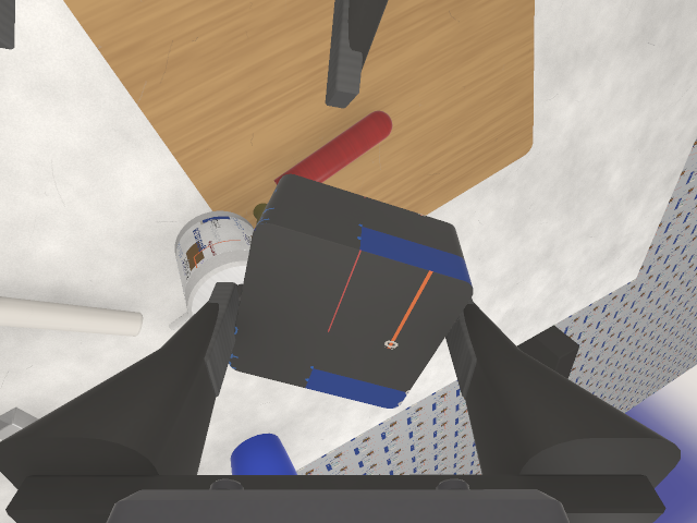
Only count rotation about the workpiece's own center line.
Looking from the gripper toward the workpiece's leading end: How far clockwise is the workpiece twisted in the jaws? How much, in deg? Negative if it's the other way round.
16.2
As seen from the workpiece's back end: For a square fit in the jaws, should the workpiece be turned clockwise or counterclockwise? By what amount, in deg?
counterclockwise, 16.2 degrees
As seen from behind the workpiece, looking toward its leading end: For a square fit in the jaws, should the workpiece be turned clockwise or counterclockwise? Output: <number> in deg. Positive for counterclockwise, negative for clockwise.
16.2
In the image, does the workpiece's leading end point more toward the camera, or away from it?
away
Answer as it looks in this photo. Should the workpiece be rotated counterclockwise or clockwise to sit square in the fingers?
counterclockwise
